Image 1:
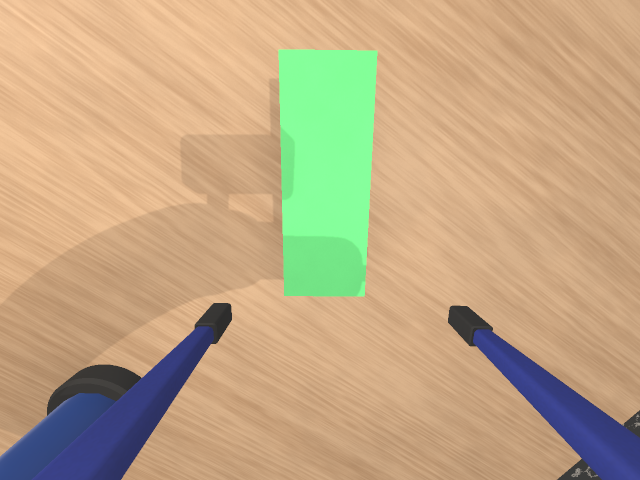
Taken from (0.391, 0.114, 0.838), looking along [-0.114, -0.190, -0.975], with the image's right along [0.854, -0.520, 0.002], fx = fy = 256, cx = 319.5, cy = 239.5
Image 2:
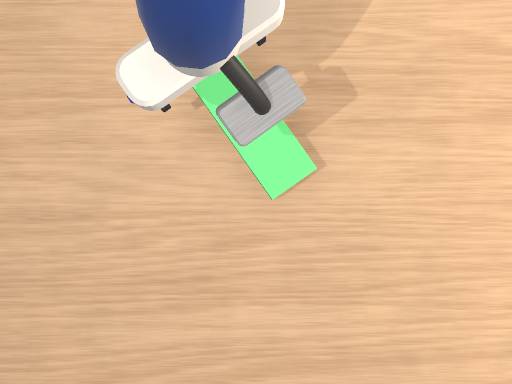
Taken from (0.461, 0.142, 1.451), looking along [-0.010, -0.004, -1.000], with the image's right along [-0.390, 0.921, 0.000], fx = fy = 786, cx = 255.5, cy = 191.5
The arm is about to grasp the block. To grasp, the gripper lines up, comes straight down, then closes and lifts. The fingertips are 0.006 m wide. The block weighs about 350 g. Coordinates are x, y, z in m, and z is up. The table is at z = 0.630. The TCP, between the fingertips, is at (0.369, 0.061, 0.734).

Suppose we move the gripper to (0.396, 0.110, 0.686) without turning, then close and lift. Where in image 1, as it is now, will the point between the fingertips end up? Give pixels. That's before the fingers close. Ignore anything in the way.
(329, 183)

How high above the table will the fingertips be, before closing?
0.056 m

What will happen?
The fingers miss it, and close on air.

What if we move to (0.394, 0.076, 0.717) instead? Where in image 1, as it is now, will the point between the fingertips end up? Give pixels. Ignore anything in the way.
(365, 246)

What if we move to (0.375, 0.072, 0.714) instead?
(335, 271)

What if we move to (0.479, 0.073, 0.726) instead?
(549, 156)

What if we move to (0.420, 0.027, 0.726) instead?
(465, 310)

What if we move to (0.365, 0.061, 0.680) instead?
(328, 275)

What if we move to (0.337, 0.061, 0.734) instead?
(280, 345)

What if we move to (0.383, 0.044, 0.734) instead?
(383, 327)

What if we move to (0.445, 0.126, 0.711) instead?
(408, 96)
